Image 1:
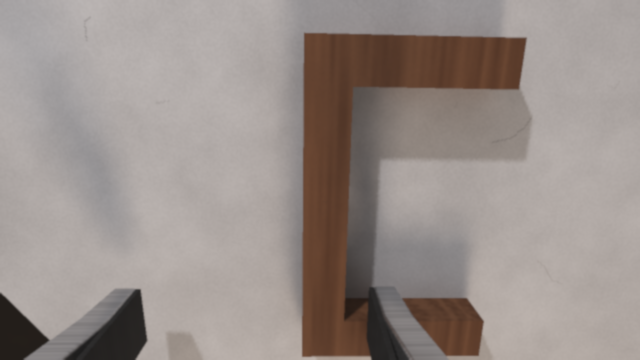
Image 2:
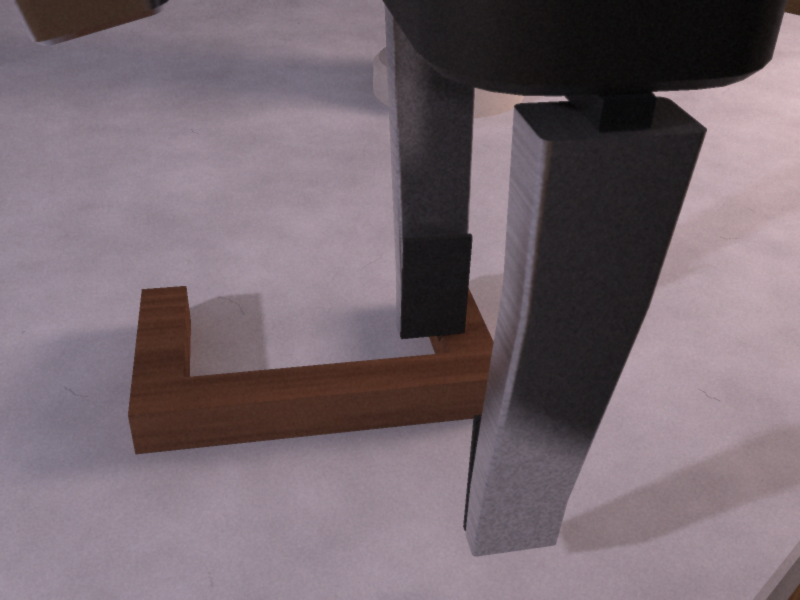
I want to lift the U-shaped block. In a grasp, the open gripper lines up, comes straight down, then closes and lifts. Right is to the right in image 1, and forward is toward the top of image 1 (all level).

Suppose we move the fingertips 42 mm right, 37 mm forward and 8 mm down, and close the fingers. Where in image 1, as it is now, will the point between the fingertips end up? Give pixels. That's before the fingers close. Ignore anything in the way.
(372, 209)

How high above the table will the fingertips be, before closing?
8 mm

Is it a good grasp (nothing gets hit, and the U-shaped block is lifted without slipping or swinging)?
Yes

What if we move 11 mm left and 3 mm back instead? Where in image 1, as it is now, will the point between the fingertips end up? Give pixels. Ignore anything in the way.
(226, 322)

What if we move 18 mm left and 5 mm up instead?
(202, 322)
